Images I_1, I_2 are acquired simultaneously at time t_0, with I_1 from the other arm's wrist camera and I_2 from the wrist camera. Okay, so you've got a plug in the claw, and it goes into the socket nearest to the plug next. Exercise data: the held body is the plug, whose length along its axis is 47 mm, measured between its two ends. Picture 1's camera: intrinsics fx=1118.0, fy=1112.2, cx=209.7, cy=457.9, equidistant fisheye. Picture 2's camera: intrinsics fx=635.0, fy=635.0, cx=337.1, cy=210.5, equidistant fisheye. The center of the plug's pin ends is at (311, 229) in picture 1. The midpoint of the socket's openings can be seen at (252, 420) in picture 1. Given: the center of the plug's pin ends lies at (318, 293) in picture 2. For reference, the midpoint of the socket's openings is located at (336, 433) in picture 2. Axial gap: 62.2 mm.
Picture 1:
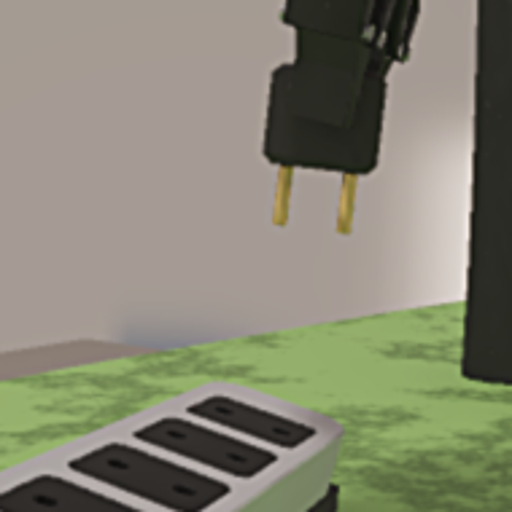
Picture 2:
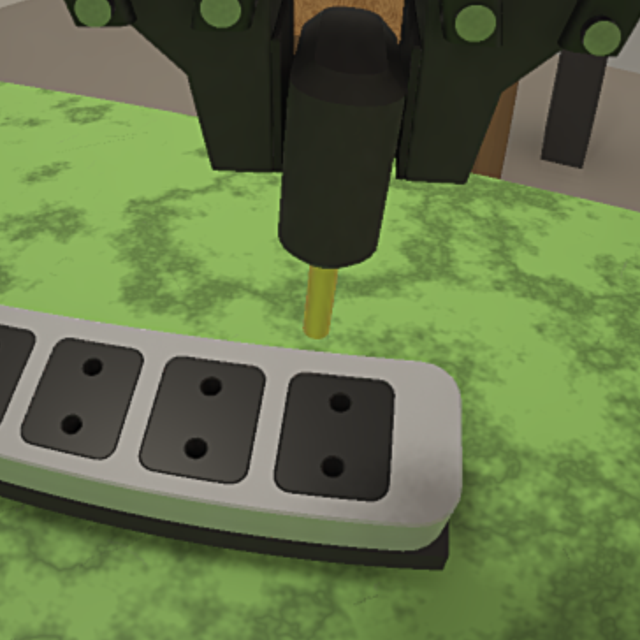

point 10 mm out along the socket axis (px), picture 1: (260, 390)
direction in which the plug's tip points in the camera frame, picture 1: [-0.11, 0.97, 0.23]
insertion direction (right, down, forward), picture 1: [-0.23, 0.91, 0.34]
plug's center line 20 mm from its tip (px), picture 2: (330, 199)
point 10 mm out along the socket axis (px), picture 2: (338, 416)
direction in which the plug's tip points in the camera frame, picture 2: [-0.11, 0.82, 0.57]
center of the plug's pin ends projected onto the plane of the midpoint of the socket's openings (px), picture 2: (314, 445)
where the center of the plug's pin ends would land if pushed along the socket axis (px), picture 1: (258, 428)

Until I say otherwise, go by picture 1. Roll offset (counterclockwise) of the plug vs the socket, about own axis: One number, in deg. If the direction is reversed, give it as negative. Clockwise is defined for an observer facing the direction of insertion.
3

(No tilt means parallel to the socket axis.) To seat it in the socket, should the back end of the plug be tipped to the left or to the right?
right

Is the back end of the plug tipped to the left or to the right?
left

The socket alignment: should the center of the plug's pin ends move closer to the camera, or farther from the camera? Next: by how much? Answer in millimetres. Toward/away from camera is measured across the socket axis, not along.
6.3 mm farther

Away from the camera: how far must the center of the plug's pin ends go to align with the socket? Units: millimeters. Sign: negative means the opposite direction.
6.3

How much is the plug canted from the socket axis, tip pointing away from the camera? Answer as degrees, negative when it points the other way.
-6

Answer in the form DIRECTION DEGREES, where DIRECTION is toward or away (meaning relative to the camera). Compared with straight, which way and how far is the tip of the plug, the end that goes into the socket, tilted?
toward 6
